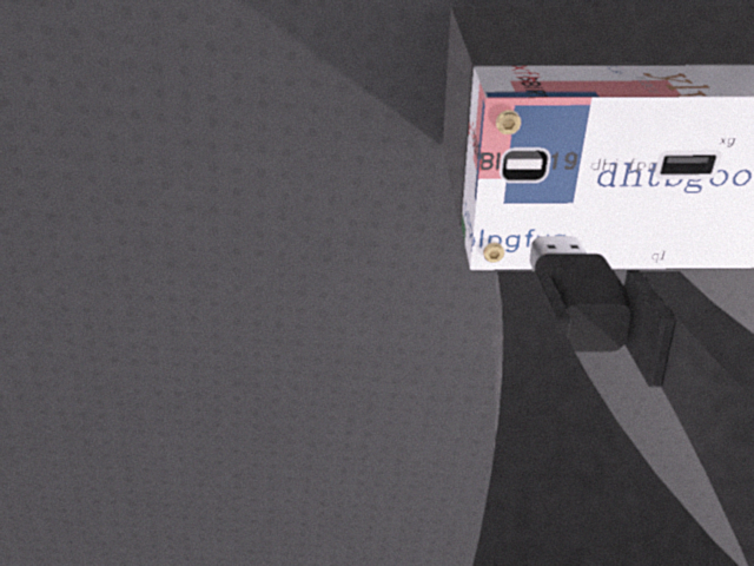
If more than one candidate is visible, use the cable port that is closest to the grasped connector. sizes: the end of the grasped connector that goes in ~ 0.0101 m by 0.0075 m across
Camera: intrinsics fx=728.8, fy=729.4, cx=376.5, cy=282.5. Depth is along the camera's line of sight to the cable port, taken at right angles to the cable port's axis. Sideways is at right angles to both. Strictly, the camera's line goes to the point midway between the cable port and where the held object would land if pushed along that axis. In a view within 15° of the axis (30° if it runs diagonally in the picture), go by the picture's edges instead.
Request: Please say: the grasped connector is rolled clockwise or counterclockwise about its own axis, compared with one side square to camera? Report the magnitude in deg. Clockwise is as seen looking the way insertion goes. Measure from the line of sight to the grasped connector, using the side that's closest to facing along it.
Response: clockwise, 30.6°
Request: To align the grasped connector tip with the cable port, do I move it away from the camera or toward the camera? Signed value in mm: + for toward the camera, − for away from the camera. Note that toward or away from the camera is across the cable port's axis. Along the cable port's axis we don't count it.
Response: 3.2
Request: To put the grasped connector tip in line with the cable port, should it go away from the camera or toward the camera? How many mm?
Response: toward, 3.2 mm
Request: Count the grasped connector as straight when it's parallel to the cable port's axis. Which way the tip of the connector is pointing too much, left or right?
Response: It points too much to the left.
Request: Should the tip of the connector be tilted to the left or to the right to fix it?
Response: The tip should be tilted to the right.
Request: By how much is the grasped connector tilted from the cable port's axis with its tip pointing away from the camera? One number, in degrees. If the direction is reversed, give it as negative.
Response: 7.7
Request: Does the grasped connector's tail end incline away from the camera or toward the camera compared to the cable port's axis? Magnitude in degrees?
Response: toward, 7.7°
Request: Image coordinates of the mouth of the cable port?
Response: (524, 165)
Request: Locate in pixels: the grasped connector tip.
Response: (554, 252)
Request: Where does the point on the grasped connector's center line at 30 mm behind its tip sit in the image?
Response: (593, 326)
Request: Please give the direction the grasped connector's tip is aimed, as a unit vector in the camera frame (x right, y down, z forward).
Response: [0.00, -0.45, 0.89]
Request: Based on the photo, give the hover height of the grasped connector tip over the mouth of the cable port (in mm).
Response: 33.2 mm
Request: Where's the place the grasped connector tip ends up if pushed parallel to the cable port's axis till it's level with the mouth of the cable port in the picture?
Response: (525, 178)
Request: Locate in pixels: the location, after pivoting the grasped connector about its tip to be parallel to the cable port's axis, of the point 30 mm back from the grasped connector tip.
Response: (592, 347)
